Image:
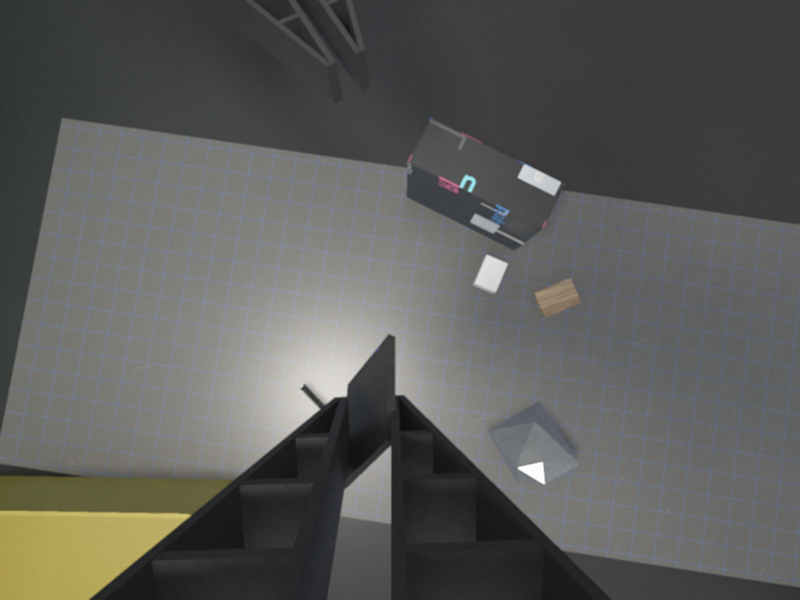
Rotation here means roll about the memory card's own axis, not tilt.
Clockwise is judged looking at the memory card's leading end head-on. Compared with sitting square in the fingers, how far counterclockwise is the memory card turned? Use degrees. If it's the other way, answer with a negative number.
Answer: 31
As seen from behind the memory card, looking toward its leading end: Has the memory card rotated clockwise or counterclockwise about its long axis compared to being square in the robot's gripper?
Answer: clockwise
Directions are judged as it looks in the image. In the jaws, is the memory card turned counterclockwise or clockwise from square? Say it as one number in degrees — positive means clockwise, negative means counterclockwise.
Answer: 31
